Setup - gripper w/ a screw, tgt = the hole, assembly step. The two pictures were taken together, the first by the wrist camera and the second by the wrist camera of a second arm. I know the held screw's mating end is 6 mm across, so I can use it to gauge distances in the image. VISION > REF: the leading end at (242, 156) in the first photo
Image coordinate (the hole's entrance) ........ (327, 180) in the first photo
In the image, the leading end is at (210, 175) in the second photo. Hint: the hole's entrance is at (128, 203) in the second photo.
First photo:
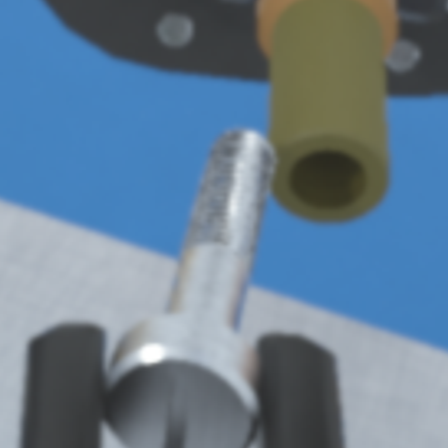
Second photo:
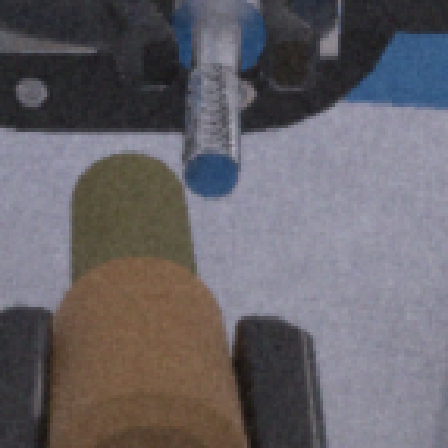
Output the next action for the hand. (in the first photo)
Tilt the screw's tail end 5° to the right and 8° away from the viewer, pivoting on its leading end. Shift the screw 7.8 mm to the right and 3.6 mm away from the viewer. Then slide it straight in.
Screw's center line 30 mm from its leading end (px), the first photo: (191, 362)
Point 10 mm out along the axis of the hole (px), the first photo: (328, 253)
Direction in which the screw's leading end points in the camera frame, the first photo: [0.20, -0.43, 0.88]
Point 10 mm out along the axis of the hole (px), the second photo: (125, 161)
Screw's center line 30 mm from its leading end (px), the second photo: (216, 41)
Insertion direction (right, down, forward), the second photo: [0.00, 0.31, -0.95]
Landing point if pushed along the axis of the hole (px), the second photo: (212, 181)
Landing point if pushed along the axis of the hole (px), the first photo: (243, 146)
